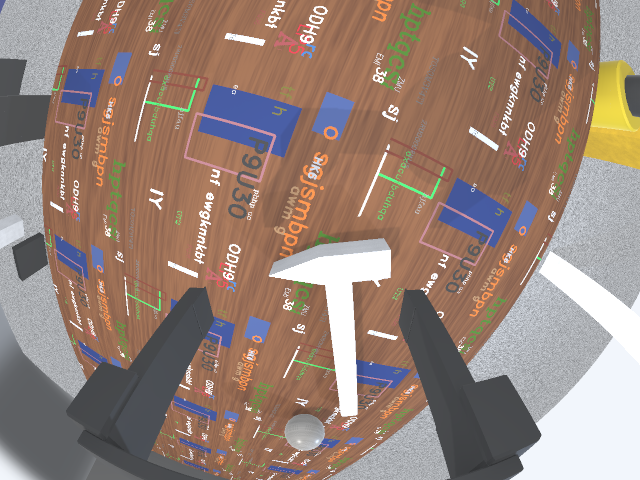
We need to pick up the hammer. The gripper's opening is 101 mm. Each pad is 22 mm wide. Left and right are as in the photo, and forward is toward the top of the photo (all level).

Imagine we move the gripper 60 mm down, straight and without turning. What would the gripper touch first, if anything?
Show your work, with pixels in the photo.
Path of the gripper's tip: (303, 308) to (309, 257)
Height above the table: 70 mm to 11 mm
After 49 mm, a finger hits the hammer at (384, 250).
Answer: The hammer
